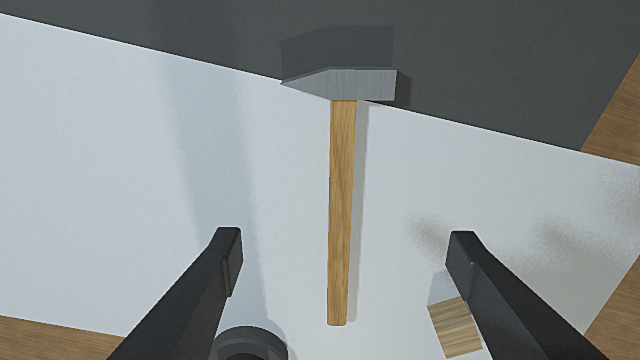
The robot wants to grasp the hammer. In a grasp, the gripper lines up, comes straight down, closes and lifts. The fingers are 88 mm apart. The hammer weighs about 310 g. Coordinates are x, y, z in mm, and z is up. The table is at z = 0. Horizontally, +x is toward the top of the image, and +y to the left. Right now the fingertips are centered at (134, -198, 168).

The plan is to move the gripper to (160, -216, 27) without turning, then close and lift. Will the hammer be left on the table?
Yes

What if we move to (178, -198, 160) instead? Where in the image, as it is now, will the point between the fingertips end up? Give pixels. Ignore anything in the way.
(346, 143)

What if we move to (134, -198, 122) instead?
(340, 198)

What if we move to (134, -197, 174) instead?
(343, 254)
